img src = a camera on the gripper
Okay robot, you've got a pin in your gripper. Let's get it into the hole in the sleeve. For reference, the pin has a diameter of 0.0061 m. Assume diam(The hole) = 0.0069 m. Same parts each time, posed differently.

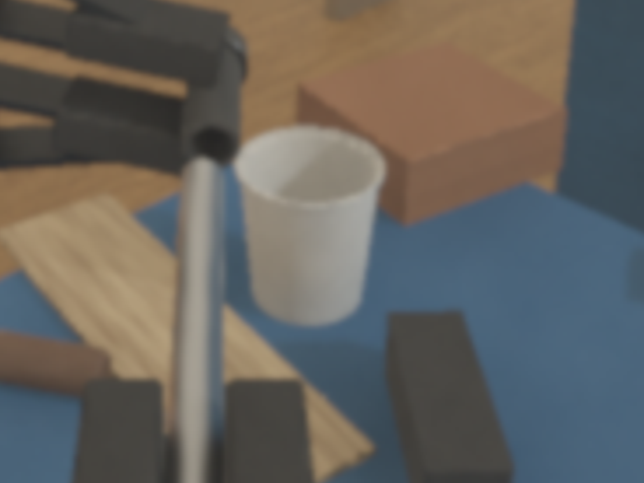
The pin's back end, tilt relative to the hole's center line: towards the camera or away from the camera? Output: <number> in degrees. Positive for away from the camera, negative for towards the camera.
-1
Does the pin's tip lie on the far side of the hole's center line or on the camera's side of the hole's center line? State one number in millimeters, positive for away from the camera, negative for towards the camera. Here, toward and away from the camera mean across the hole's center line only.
-4
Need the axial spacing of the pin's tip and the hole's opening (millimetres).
15 mm

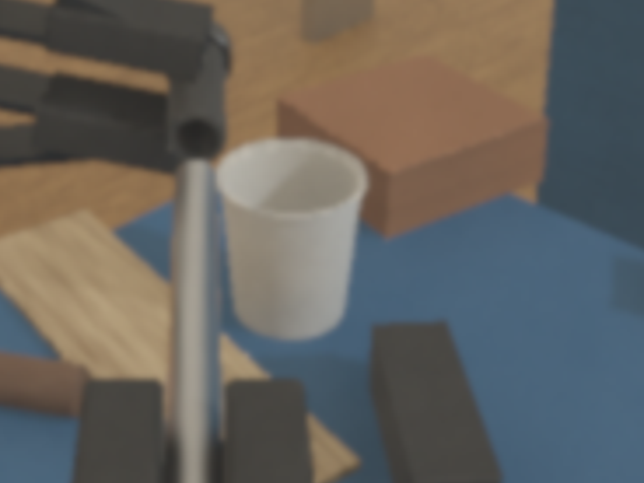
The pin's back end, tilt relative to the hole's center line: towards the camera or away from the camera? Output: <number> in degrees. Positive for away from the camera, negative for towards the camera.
0
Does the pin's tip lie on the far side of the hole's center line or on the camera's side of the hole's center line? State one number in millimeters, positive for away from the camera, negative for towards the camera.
0
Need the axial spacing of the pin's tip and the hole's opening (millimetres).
11 mm

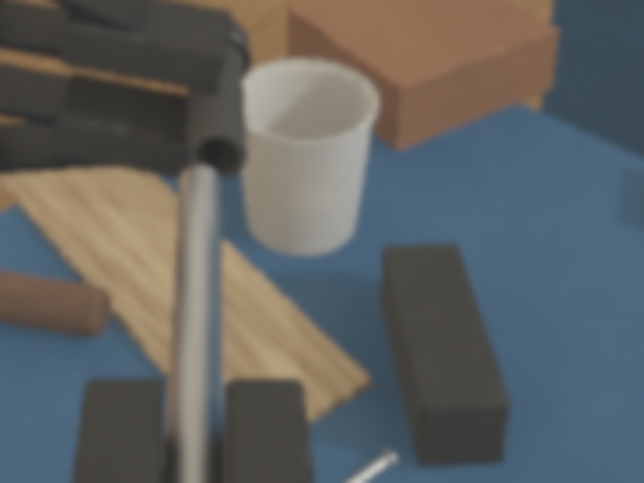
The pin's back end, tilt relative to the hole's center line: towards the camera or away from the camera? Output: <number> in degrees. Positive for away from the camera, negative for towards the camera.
-8
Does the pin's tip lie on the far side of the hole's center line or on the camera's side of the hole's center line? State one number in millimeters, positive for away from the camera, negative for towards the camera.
-2
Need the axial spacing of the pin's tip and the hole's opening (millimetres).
10 mm

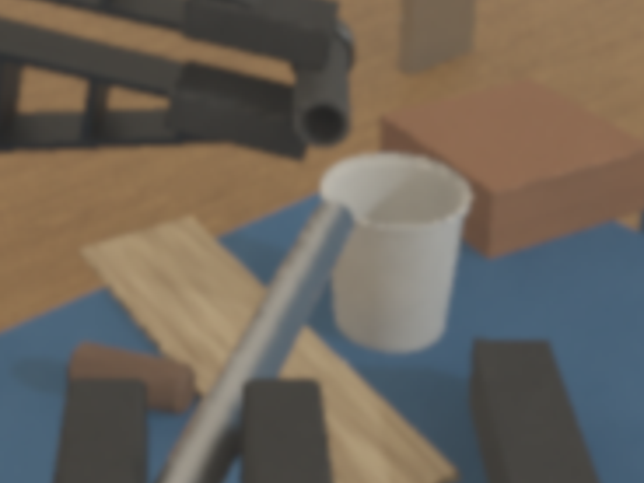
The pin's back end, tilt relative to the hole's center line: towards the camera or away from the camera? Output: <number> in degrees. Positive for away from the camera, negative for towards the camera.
-5
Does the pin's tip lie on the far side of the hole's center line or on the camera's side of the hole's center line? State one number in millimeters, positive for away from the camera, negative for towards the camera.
2
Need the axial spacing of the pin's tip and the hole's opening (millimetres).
25 mm
